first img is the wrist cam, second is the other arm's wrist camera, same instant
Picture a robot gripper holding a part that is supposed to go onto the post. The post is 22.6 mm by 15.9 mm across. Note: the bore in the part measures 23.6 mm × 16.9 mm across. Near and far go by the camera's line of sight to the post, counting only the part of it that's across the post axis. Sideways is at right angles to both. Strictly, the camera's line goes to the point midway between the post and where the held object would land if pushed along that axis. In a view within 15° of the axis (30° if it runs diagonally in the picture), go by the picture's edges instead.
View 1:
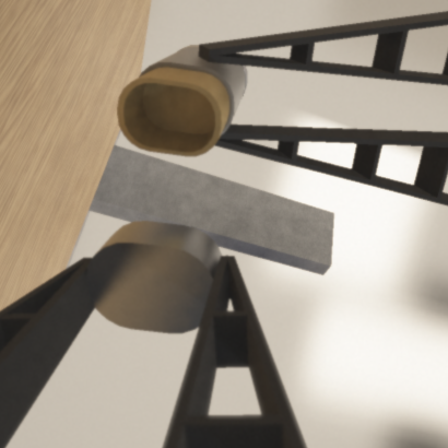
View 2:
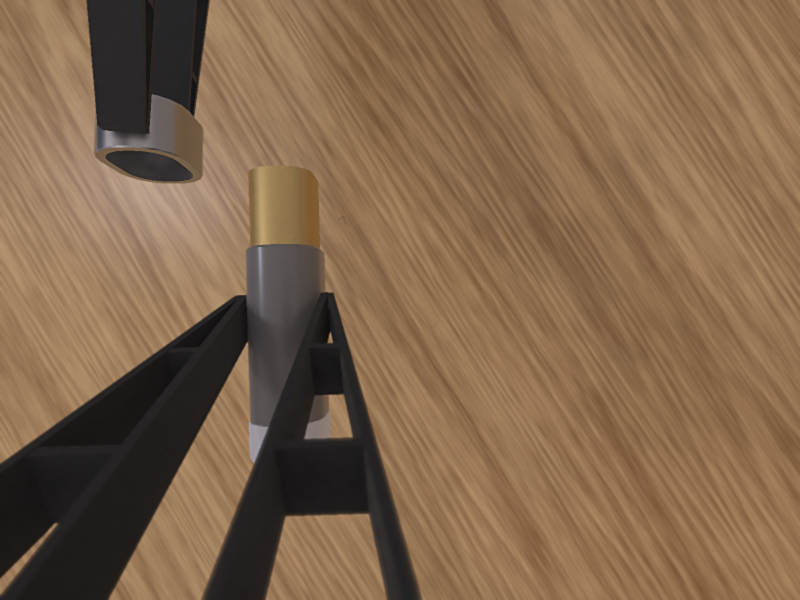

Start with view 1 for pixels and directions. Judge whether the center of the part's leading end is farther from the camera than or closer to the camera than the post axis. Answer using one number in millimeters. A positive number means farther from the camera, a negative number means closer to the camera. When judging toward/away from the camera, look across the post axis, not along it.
30.0
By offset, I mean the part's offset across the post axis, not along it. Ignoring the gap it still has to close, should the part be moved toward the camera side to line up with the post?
Yes
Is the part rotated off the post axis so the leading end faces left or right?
right
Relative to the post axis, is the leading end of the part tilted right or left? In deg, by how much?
right, 2.9°
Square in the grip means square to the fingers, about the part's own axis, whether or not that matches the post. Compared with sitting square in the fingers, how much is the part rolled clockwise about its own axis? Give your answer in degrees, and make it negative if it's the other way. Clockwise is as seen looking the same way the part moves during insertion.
6.7
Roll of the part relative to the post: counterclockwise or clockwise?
counterclockwise
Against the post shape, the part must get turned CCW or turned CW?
CW
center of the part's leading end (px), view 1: (165, 264)
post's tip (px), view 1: (169, 118)
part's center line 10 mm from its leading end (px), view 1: (154, 283)
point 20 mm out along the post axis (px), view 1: (148, 140)
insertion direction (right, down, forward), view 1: [0.00, -0.44, 0.90]
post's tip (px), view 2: (284, 178)
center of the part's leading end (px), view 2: (152, 167)
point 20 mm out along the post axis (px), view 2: (282, 102)
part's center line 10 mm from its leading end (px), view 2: (152, 129)
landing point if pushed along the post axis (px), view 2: (152, 181)
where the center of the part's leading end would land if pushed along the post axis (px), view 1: (168, 257)
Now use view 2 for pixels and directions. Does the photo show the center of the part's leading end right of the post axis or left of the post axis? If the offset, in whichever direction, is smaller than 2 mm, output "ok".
left
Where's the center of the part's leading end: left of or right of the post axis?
left
